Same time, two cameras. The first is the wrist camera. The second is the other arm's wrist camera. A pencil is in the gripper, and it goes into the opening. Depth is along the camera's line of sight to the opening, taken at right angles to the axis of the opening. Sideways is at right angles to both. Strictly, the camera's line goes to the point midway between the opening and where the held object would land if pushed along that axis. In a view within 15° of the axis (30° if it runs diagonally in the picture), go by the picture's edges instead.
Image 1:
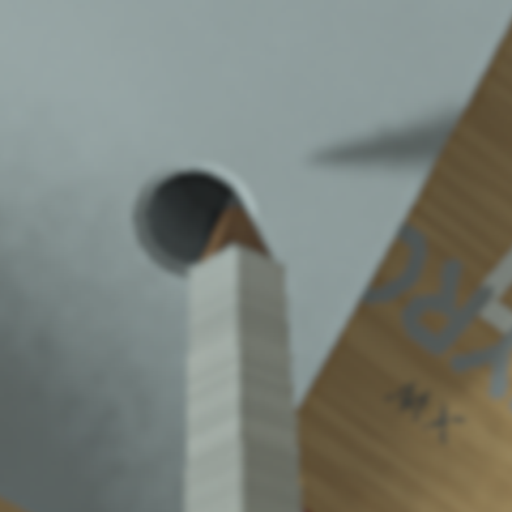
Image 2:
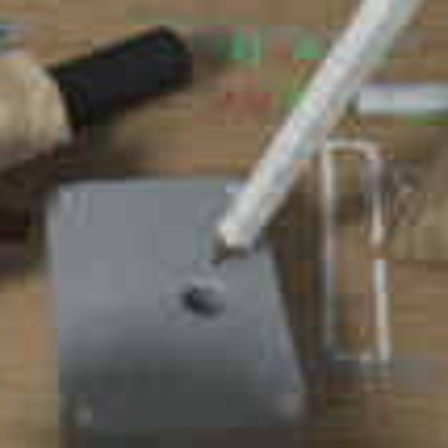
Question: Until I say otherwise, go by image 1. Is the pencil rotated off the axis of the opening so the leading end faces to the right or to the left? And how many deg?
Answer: Left, 13°
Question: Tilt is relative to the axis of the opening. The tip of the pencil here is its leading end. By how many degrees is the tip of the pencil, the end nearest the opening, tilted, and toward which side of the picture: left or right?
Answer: 13° to the left
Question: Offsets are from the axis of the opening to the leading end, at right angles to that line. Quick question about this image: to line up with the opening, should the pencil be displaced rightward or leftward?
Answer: It should be displaced leftward.
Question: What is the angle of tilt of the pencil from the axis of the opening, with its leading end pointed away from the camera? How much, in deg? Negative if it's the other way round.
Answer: -14
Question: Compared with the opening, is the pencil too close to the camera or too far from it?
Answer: Too close
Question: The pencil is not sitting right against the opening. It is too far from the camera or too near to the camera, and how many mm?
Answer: Too near to the camera, by 6 mm.
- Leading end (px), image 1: [237, 197]
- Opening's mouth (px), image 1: [194, 220]
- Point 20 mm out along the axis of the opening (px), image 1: [167, 277]
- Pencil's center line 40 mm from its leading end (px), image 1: [243, 449]
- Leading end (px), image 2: [214, 264]
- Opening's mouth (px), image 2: [206, 296]
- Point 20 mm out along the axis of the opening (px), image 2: [211, 244]
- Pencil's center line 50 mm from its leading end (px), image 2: [287, 156]
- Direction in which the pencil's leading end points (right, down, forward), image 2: [-0.24, 0.51, 0.82]
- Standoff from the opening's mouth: 6 mm
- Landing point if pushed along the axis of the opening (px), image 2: [212, 279]
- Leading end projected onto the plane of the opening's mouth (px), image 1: [243, 184]
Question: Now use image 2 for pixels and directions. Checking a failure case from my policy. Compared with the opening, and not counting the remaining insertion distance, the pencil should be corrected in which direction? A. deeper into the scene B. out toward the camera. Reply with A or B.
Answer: B
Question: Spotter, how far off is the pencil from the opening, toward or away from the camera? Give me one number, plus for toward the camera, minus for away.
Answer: -7 mm
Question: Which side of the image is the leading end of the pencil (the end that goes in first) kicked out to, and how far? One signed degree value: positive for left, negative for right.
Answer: 16°
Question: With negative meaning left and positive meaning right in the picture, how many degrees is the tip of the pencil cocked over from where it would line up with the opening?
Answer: -16°
